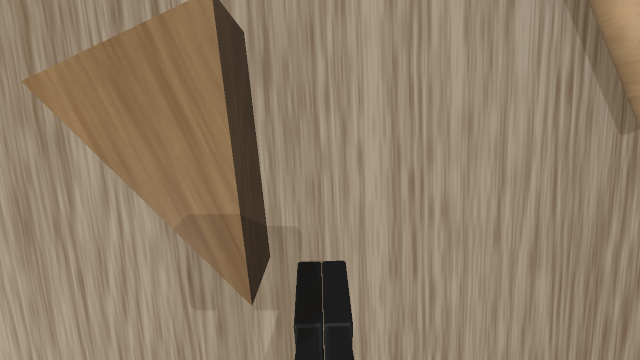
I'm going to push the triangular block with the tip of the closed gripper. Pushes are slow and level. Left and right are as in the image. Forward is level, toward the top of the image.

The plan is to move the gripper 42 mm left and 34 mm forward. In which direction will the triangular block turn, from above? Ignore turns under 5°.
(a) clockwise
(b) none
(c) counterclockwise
a
